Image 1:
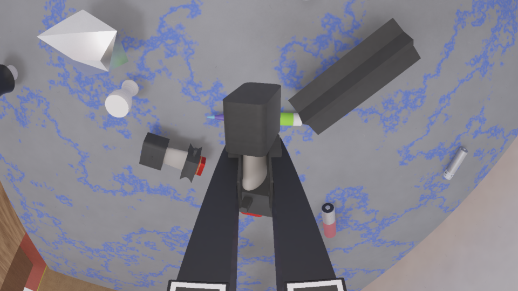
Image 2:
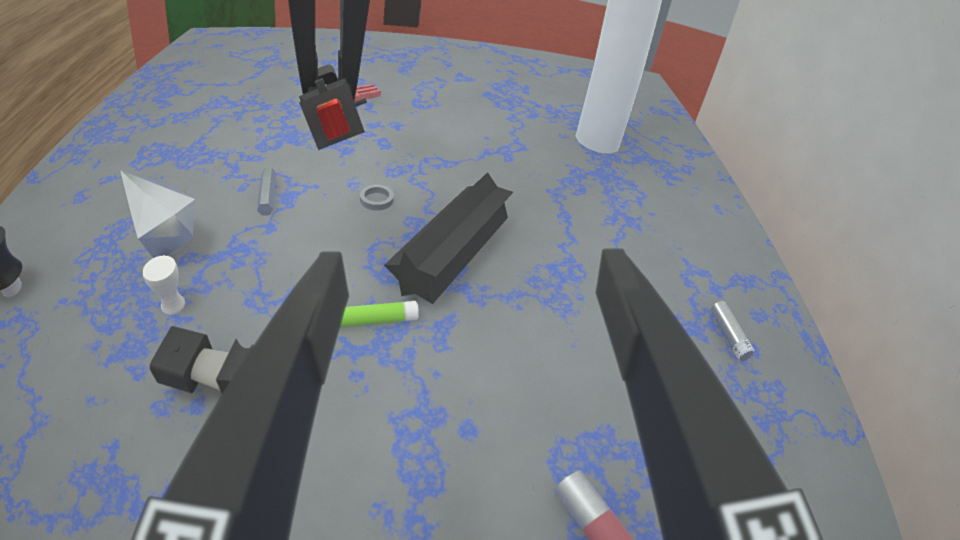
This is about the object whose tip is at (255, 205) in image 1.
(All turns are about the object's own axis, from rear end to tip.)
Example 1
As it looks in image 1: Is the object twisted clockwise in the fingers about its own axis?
Yes

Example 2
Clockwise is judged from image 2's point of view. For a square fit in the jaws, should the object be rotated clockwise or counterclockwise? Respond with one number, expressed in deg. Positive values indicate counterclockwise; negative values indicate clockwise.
-18
